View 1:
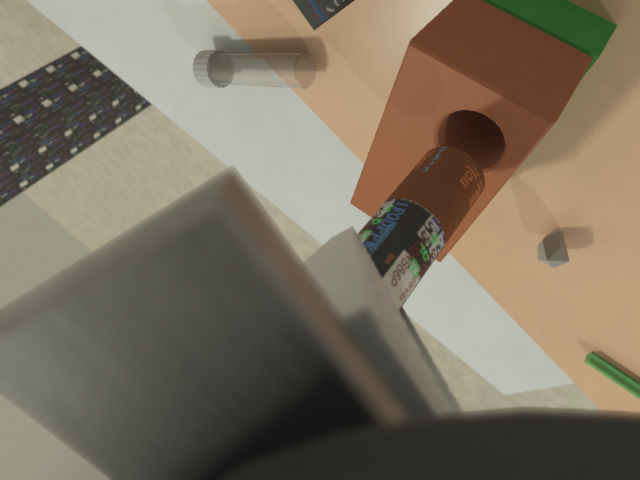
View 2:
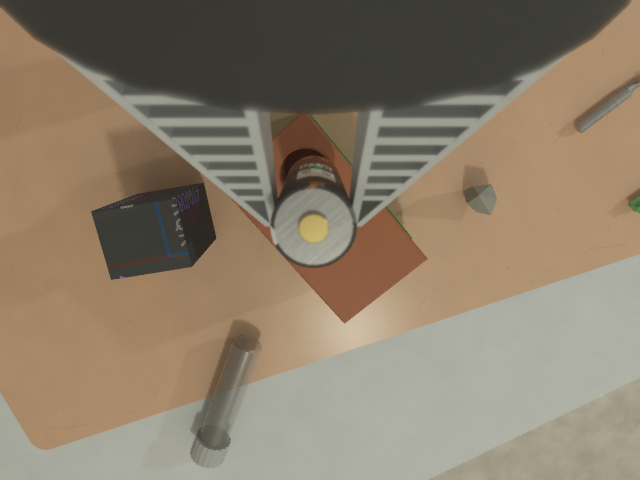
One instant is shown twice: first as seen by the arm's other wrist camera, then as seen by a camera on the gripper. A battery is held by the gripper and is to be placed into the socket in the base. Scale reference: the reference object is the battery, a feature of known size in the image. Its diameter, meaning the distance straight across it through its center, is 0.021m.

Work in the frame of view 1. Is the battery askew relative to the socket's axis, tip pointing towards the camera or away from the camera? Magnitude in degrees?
towards, 1°
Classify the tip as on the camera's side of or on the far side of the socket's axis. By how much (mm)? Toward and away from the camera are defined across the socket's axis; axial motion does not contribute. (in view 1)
far side, 3 mm
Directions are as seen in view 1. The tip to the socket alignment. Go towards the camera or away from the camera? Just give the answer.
towards
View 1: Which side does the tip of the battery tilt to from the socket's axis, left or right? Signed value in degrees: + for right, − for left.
1
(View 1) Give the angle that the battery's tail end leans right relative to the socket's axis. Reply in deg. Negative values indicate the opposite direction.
-1
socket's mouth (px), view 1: (468, 142)
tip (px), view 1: (452, 174)
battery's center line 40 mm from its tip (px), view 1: (385, 260)
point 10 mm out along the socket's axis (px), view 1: (455, 160)
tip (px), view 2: (313, 182)
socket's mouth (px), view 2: (305, 175)
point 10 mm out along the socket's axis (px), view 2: (305, 178)
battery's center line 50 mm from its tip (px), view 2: (313, 209)
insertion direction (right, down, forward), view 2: [0.00, -0.25, 0.97]
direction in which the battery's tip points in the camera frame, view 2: [0.00, -0.28, 0.96]
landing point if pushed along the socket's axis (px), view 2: (313, 179)
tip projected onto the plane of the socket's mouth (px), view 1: (468, 152)
